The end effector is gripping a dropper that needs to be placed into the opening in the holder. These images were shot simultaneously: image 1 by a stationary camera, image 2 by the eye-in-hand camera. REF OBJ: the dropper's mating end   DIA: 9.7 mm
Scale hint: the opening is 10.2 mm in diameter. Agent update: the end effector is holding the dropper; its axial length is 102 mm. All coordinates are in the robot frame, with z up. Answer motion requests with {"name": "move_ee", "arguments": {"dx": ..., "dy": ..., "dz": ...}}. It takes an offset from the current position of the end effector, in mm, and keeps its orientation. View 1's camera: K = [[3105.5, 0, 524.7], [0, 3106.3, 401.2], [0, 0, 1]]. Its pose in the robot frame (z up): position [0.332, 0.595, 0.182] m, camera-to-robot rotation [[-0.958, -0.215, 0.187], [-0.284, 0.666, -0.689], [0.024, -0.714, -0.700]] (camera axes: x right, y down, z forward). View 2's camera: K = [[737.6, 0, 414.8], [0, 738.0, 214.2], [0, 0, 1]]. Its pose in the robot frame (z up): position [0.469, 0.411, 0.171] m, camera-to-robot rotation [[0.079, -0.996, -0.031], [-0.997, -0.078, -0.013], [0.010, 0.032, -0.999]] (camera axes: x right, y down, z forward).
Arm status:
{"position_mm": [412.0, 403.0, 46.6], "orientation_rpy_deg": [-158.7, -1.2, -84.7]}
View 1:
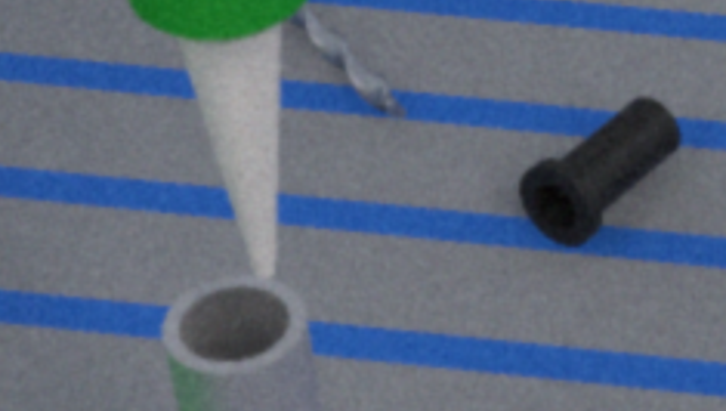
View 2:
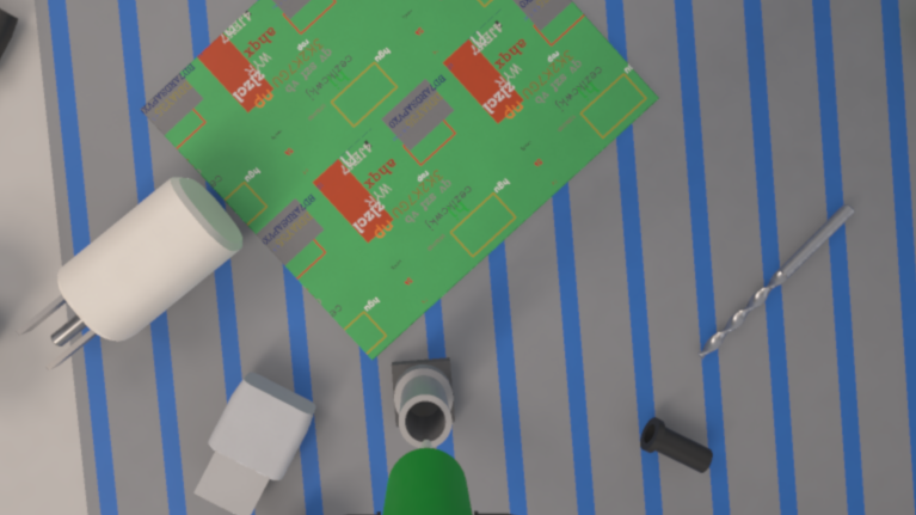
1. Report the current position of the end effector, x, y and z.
[412.0, 403.0, 46.6]

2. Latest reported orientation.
[-158.7, -1.2, -84.7]
